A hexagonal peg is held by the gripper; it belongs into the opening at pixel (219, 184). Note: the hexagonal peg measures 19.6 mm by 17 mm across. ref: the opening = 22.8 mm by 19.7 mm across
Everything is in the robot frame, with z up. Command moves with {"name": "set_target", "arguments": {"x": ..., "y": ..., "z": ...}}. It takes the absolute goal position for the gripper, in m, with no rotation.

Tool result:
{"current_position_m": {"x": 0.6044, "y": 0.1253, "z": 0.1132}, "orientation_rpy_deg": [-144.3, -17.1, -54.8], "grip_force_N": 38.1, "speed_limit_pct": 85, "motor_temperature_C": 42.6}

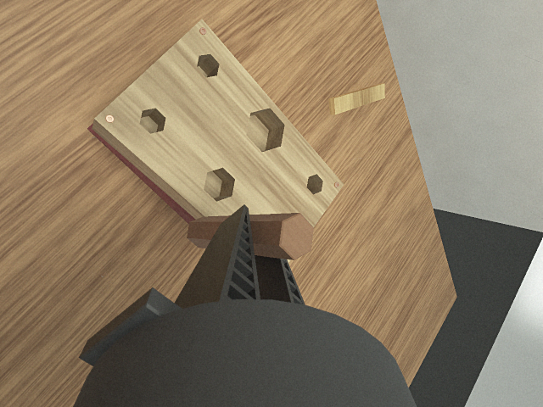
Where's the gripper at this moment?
{"x": 0.6044, "y": 0.1253, "z": 0.1132}

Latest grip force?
38.1 N
